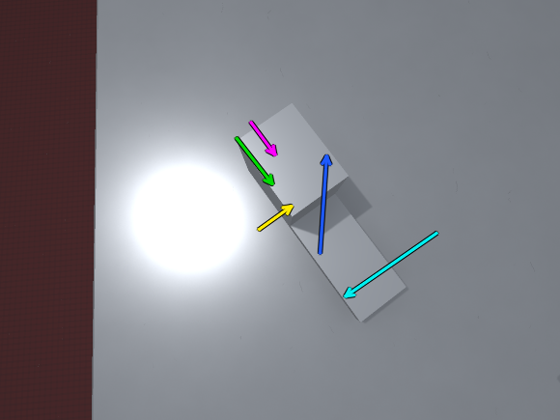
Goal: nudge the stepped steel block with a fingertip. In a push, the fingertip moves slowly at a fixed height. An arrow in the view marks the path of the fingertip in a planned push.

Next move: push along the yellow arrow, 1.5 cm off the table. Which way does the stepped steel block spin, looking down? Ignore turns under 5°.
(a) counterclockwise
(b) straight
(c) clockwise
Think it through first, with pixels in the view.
The push goes from [258, 229] to [291, 206].
In the view, it goes mostly right.
The center of mass is at [305, 194].
The push's line passes through the center of mass.
Pushing right, through the center of mass, slides it with almost no turn.
Answer: b
